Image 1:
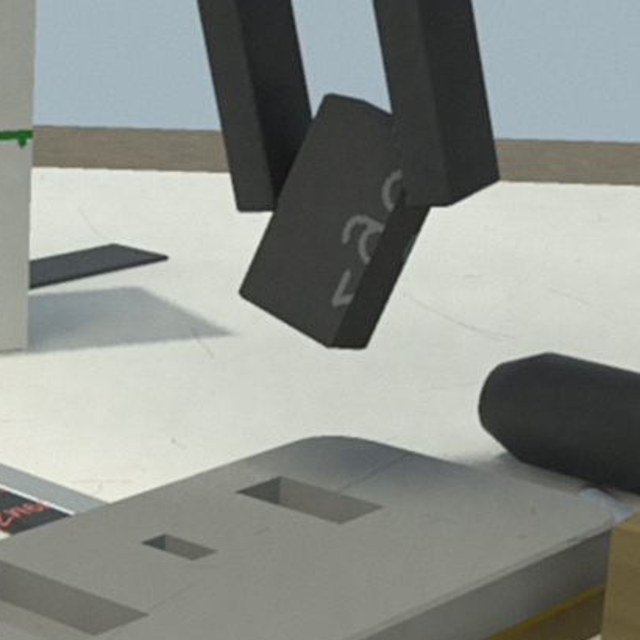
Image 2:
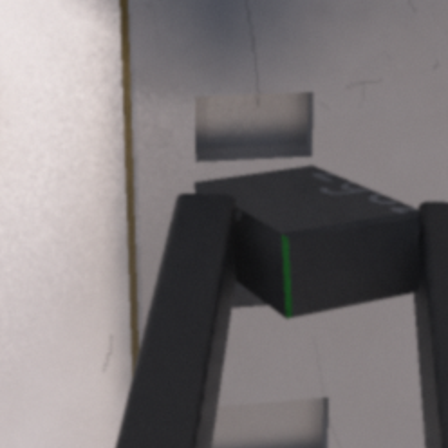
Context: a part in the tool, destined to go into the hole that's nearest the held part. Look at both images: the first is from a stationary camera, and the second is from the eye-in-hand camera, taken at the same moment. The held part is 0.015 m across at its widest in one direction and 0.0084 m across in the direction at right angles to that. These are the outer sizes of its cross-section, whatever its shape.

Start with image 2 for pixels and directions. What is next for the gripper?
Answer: Tilt the part's tail end 18 degrees to the left and 9 degrees away from the viewer, pivoting on its tip. Move the part 2.5 mm to the right. Then slide it straight in.
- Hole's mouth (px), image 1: [309, 499]
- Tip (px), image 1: [300, 324]
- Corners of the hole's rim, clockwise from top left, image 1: [234, 492], [280, 475], [386, 506], [340, 524]
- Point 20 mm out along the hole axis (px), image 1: [319, 346]
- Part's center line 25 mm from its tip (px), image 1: [383, 137]
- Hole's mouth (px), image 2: [254, 127]
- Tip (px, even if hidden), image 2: [255, 207]
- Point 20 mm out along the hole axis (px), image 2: [271, 188]
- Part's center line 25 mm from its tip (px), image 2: [345, 258]
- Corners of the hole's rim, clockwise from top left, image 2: [194, 96], [313, 92], [312, 156], [195, 162]
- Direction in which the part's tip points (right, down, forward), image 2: [-0.43, -0.06, 0.90]
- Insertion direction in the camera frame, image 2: [-0.17, -0.30, 0.94]
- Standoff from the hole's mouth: 22.5 mm
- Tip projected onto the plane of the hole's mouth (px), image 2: [237, 135]
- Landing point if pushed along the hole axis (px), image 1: [289, 496]
